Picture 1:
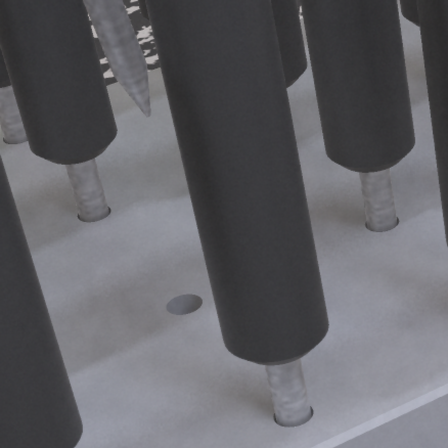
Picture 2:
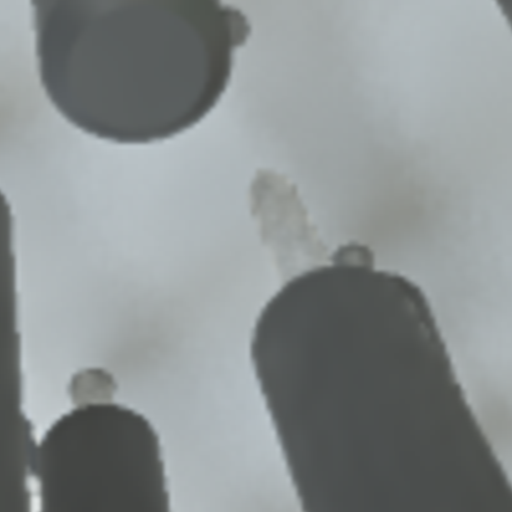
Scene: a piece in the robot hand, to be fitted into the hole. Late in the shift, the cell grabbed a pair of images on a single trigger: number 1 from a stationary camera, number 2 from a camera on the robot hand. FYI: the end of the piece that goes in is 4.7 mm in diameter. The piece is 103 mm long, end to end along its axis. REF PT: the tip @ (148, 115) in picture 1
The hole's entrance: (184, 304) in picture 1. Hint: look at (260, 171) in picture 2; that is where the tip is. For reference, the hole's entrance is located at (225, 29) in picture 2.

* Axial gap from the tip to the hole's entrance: 31 mm
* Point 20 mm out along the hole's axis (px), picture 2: (248, 108)
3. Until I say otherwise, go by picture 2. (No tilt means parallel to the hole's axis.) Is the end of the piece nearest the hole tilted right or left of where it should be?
left
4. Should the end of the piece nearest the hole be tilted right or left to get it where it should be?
right
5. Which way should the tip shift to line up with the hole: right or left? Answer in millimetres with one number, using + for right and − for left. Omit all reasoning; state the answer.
1
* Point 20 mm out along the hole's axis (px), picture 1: (155, 187)
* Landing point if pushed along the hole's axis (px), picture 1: (193, 303)
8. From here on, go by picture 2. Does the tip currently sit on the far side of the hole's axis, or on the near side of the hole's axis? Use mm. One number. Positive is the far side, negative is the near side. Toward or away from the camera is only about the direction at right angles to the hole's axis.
1
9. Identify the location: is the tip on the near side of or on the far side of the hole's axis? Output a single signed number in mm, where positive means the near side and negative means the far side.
-1
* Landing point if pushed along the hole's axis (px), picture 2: (223, 40)
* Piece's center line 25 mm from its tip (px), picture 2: (303, 267)
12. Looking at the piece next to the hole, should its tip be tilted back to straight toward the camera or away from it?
Its tip should be tilted back toward the camera.
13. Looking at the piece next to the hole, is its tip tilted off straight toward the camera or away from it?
Its tip is tilted off away from the camera.
